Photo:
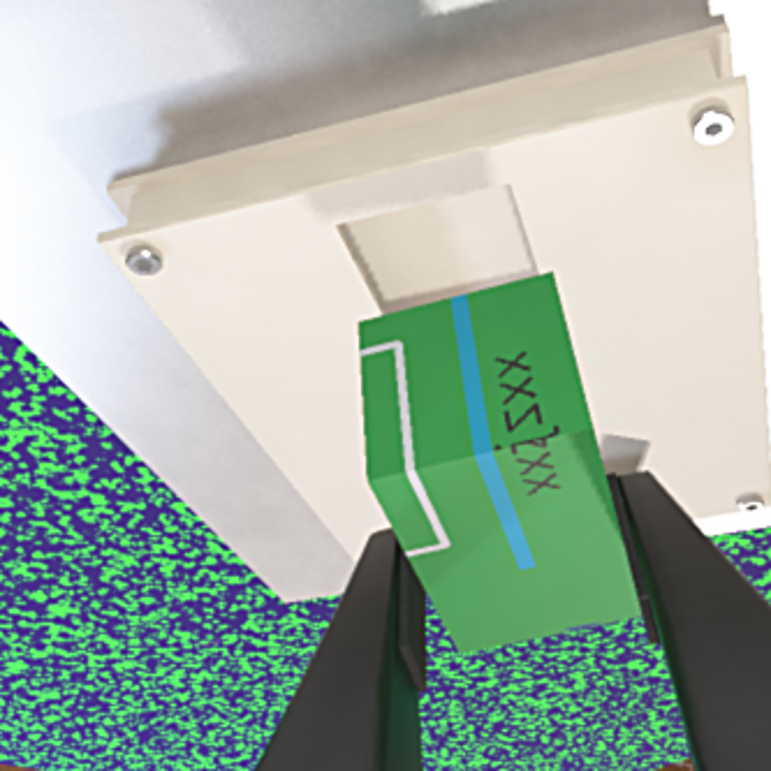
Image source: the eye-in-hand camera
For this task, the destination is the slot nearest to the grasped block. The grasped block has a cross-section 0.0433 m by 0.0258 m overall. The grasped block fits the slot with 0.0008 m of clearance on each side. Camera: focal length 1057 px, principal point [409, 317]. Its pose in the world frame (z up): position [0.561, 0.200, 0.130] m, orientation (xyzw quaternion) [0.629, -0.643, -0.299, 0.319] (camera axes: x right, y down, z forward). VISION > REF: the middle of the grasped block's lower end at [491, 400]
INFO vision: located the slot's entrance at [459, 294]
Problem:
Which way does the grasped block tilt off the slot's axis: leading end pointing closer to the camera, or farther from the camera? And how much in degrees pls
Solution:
farther, 6.8°
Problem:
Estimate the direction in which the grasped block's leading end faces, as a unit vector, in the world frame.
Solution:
[-0.12, 0.04, -0.99]
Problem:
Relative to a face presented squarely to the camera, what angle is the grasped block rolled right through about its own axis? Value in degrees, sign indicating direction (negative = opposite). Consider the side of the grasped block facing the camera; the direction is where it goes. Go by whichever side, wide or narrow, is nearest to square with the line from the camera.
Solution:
-6.5
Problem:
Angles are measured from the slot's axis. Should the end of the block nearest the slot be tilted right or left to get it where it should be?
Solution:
right
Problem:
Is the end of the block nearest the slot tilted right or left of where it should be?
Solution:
left
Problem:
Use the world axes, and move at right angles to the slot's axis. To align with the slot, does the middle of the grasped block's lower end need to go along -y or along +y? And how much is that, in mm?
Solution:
+y, 3 mm
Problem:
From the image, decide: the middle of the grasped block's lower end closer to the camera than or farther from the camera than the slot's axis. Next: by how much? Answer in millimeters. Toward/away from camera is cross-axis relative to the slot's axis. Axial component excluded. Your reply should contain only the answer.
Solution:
closer, 10 mm
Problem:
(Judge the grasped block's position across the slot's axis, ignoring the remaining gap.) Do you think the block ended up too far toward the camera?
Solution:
Yes
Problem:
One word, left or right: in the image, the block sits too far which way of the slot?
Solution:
right
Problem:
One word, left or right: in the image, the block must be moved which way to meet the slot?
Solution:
left
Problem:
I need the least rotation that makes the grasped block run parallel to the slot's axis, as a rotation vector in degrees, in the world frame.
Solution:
[-2, -7, 0]
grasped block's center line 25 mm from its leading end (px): [517, 552]
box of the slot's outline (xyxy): [334, 183, 564, 383]
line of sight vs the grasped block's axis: 50.0°
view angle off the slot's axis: 50.7°
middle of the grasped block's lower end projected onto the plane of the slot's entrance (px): [477, 252]
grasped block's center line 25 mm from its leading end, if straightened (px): [507, 565]
